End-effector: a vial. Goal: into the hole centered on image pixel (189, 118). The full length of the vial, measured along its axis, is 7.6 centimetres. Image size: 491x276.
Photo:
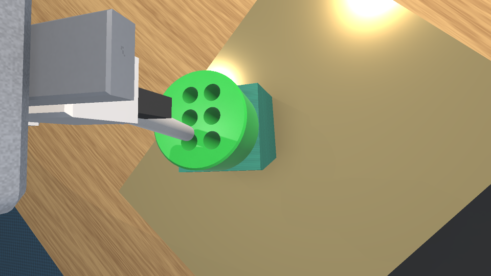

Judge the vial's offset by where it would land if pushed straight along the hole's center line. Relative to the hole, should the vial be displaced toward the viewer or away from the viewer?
Away from the viewer
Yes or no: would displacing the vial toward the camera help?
No
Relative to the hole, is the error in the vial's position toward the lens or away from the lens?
Toward the lens
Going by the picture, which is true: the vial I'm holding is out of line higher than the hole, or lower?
lower
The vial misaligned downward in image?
Yes
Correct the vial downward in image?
No
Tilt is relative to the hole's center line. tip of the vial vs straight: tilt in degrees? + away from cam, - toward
+6°
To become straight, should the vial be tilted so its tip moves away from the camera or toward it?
It should be tilted so its tip moves toward the camera.
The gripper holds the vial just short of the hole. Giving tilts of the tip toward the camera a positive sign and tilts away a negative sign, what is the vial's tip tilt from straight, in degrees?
-6°
